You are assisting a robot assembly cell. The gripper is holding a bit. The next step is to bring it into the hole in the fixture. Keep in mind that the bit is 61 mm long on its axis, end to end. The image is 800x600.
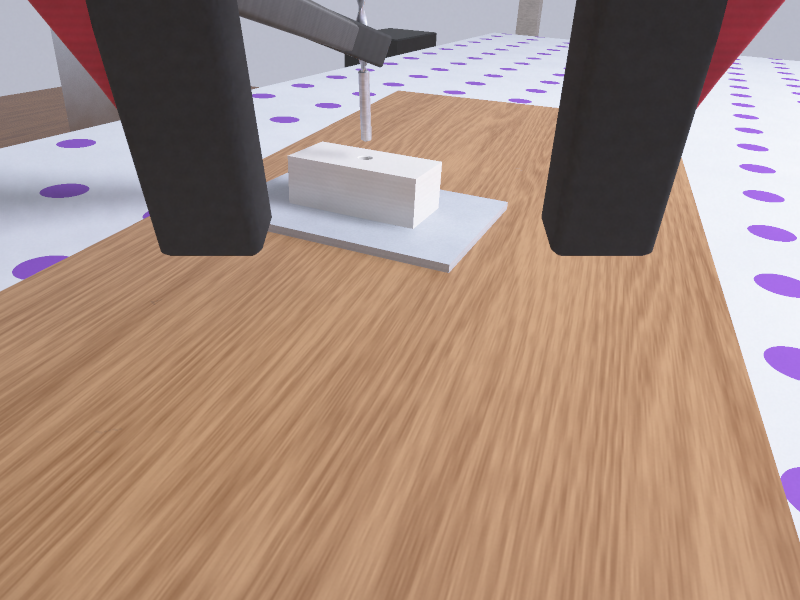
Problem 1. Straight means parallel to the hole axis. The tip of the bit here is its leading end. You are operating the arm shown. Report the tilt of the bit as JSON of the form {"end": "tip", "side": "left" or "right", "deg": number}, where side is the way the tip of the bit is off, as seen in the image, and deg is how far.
{"end": "tip", "side": "right", "deg": 3}
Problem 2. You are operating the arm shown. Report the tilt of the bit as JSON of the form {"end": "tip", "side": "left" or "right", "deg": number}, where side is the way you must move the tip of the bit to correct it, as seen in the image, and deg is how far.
{"end": "tip", "side": "left", "deg": 3}
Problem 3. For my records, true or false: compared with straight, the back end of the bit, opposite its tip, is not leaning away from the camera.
True
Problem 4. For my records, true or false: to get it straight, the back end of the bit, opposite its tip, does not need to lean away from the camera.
False
